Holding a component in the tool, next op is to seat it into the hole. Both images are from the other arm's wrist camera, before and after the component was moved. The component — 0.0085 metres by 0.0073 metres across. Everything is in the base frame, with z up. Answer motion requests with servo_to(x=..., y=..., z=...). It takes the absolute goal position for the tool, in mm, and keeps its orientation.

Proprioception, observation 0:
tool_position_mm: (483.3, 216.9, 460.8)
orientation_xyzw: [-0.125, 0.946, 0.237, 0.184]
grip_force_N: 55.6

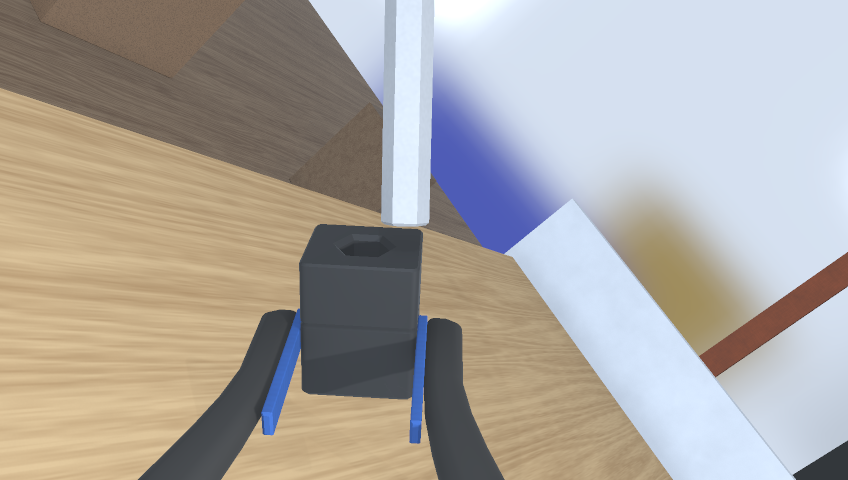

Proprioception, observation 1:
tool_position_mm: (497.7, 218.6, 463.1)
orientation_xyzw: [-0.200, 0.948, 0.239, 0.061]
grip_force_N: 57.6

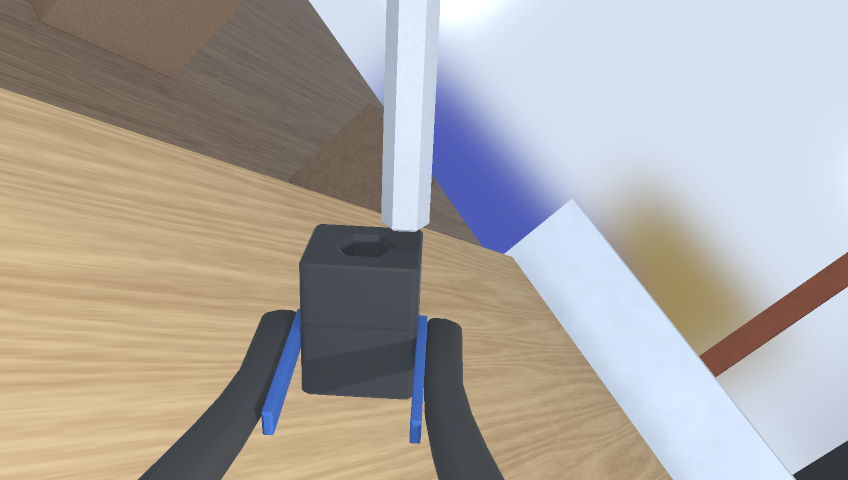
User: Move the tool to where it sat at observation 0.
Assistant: servo_to(x=483.3, y=216.9, z=460.8)
